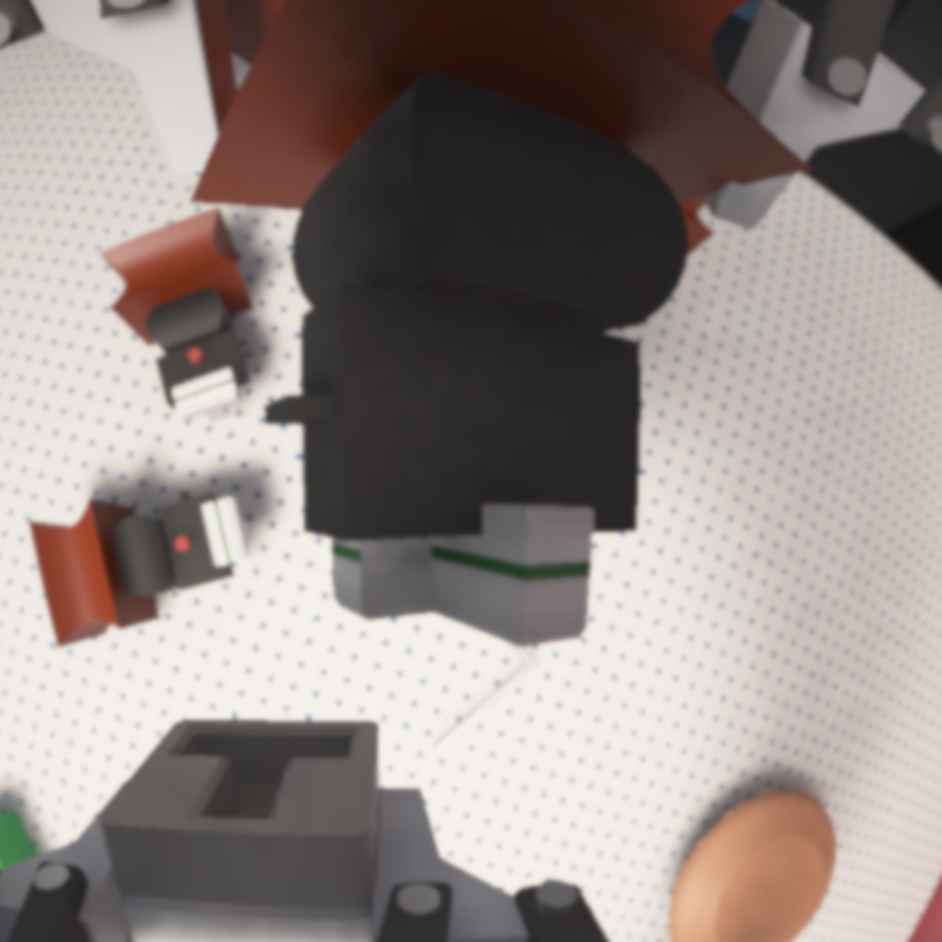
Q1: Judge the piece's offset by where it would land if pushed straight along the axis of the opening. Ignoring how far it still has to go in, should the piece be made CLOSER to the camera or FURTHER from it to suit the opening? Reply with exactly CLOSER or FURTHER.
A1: FURTHER
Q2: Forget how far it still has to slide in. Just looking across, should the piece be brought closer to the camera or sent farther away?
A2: farther away
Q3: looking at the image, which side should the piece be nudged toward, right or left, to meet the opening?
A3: left
